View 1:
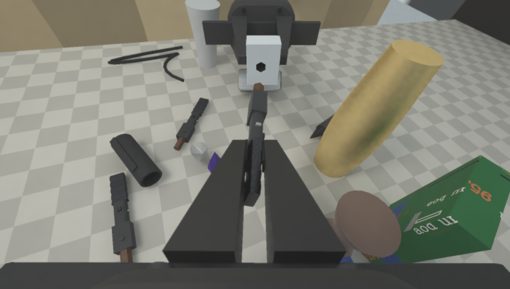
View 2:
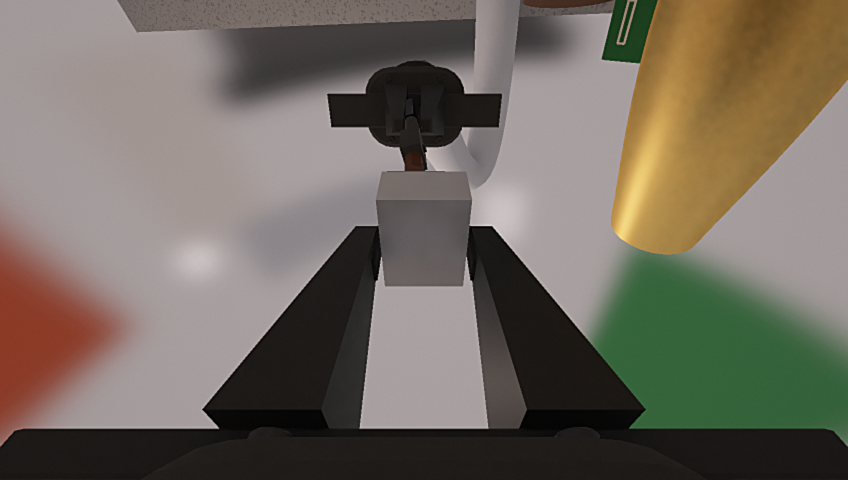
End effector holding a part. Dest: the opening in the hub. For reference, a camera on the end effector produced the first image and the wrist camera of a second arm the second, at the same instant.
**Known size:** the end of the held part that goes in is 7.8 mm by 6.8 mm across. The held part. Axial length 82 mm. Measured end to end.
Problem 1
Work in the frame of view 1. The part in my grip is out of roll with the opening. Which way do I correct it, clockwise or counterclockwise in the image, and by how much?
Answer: Counterclockwise, by 15°.

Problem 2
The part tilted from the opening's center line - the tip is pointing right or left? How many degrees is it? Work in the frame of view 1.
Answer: 3° right

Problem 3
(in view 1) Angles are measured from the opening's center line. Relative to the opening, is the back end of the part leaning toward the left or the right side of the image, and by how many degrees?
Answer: Toward the left side, 3 degrees

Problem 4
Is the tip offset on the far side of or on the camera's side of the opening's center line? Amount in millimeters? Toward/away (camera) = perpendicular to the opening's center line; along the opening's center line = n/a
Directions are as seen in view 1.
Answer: 0.3 mm to the far side

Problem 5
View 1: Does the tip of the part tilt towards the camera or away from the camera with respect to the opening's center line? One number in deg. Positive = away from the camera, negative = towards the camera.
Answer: 0
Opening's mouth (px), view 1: x=260, y=67
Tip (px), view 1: x=258, y=87
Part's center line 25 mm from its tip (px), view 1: x=257, y=110
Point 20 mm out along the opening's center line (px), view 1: x=261, y=80
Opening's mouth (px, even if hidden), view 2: x=419, y=214
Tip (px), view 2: x=414, y=173
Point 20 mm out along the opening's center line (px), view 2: x=419, y=183
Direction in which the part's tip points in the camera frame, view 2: [0.04, 0.62, -0.79]
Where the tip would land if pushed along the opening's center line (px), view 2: x=412, y=213
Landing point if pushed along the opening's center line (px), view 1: x=258, y=67
